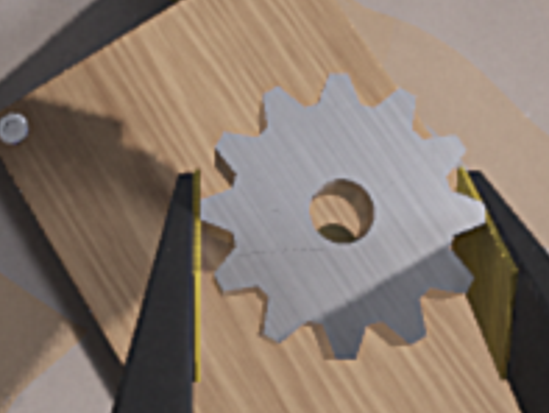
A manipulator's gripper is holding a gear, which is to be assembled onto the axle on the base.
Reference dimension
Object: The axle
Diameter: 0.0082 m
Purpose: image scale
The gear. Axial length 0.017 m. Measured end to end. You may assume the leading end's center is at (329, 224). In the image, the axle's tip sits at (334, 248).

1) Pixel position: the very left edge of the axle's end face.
(309, 248)
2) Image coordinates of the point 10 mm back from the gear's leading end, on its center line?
(336, 217)
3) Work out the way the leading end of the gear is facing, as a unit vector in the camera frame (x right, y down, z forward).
[0.00, 0.30, 0.95]
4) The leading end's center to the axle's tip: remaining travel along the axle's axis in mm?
Unclear when looking along the axis: roughly 0 to 6 mm. A side view would help.
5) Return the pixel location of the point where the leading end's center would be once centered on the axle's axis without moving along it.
(335, 247)
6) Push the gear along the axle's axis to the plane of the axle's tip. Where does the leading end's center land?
(328, 226)
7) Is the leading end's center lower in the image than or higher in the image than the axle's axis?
Higher
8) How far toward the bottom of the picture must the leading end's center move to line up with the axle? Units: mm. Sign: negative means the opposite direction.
+3.6
